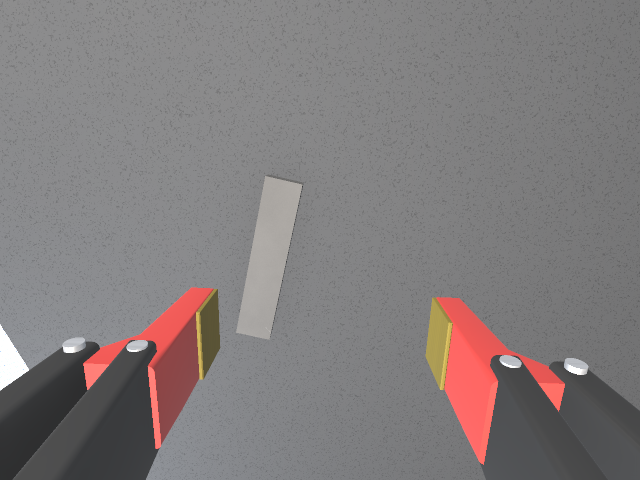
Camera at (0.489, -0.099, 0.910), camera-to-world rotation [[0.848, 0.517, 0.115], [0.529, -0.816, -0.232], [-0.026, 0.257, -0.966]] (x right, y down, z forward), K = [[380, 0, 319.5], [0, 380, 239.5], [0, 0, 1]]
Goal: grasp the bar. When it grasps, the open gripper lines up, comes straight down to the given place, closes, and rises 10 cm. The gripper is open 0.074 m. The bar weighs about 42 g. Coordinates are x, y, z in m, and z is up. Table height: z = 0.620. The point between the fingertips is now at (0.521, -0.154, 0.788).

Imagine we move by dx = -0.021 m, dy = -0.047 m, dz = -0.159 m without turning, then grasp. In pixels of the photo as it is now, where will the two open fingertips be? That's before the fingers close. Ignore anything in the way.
(224, 258) and (319, 262)

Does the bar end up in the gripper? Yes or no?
Yes

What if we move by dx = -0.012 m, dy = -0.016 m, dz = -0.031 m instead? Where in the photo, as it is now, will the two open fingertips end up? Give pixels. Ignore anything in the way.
(197, 300) and (366, 306)

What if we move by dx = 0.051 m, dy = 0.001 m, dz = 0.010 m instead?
(342, 403) and (559, 412)

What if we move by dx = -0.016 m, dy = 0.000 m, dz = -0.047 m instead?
(217, 256) and (375, 262)

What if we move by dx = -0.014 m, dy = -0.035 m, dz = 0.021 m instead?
(111, 411) and (343, 422)
